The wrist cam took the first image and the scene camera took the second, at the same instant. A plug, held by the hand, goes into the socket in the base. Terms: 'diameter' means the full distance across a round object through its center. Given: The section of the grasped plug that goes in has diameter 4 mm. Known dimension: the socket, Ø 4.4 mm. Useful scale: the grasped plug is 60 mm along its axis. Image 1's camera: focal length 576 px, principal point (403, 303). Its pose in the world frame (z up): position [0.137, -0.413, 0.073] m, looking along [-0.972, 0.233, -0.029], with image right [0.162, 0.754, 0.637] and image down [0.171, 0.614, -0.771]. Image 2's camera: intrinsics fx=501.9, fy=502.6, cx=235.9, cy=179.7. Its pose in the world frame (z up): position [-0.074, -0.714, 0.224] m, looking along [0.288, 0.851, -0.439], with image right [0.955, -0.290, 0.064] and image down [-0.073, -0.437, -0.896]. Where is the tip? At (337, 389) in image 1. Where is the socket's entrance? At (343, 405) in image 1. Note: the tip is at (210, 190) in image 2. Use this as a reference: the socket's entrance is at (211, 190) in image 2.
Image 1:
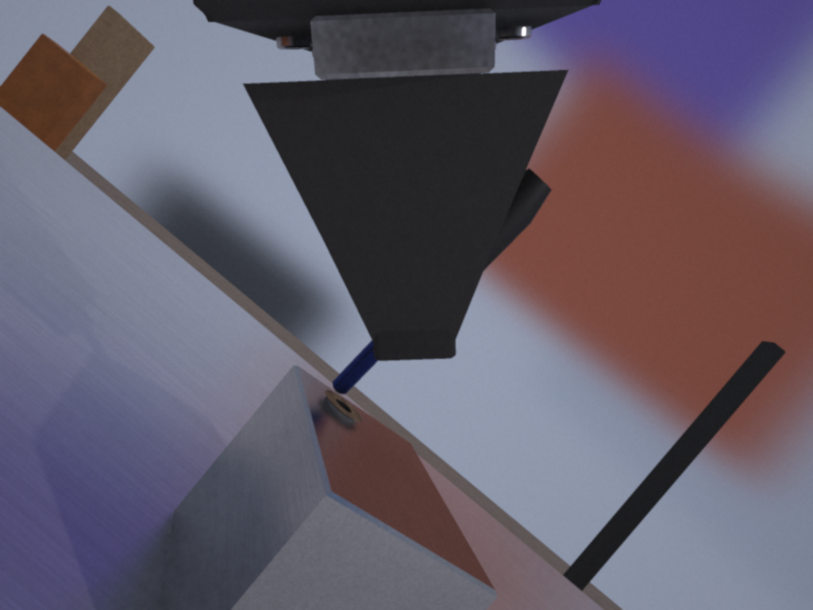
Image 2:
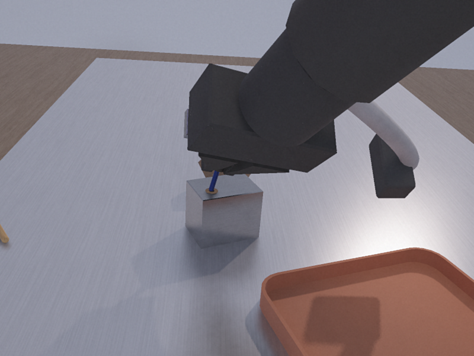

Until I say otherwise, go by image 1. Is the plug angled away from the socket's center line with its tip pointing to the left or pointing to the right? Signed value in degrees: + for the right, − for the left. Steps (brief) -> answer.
Tip at (337, 389)
50 mm back along its center line: (503, 216)
If it were straight, that would be at (487, 207)
The difference has a component of 18.2 px to the right
At about 4.98 px/mm, that's 18.2 / 4.98 = 3.7 mm
Its top leans asin(3.7 / 50) = 4° that way, so its tip points to the left
Final answer: -4
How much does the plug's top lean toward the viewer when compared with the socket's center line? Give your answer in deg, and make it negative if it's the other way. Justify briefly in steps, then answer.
If it were straight, the plug would be seen about 78° from end-on
It's seen about 64° from end-on
Its top leans 78 - 64 = 14° toward the viewer, so its tip points away from the viewer
Final answer: 14
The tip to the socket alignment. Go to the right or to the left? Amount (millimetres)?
3.2 mm right
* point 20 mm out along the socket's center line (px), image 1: (403, 333)
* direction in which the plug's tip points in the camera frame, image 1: [-0.66, 0.70, 0.27]
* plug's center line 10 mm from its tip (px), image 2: (214, 179)
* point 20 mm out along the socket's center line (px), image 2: (212, 167)
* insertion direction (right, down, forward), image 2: [-0.06, 0.90, 0.44]
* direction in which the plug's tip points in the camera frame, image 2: [-0.30, 0.89, 0.34]
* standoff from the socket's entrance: 1.8 mm
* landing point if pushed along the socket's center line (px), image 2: (210, 192)
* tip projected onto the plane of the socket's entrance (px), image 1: (332, 395)
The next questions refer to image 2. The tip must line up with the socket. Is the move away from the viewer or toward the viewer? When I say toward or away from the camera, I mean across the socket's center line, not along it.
away
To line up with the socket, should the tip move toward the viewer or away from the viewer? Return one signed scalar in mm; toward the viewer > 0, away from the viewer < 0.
-3.2
